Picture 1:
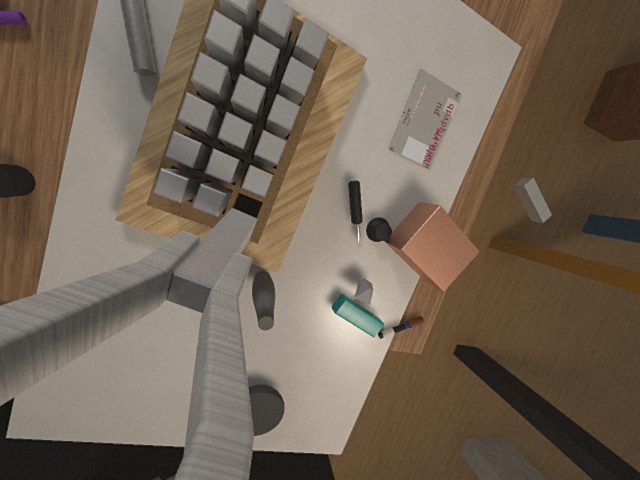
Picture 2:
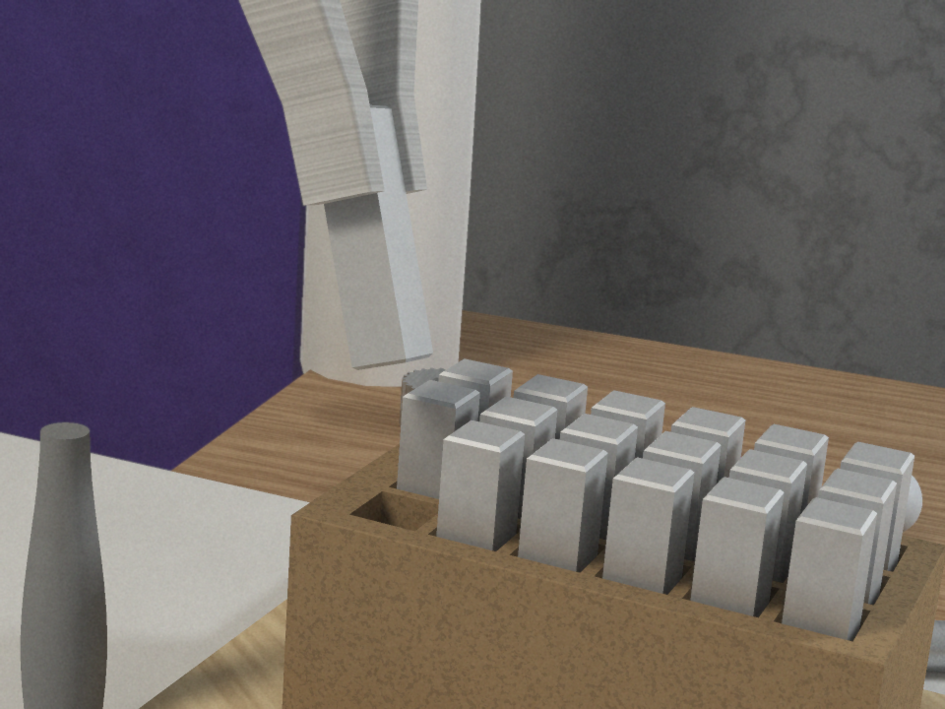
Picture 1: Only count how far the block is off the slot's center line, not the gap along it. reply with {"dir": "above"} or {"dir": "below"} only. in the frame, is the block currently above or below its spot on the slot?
{"dir": "below"}
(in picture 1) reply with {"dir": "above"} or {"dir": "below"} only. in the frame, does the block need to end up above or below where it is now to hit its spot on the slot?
{"dir": "above"}
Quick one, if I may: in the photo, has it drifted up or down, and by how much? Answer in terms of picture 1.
Down, 3.8 mm
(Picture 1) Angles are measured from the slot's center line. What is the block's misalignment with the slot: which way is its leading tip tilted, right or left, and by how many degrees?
Right, 16 degrees
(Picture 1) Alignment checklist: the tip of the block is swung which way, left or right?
right
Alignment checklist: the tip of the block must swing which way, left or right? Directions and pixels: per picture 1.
left
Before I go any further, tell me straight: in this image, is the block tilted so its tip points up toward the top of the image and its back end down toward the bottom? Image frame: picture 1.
Yes
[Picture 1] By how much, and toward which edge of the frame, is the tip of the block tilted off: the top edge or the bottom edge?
14° toward the top edge
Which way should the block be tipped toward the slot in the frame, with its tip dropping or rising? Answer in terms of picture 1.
dropping
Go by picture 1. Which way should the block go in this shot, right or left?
It should go right.
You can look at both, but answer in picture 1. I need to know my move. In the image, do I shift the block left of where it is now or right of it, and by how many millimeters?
Right of it, 1.7 mm
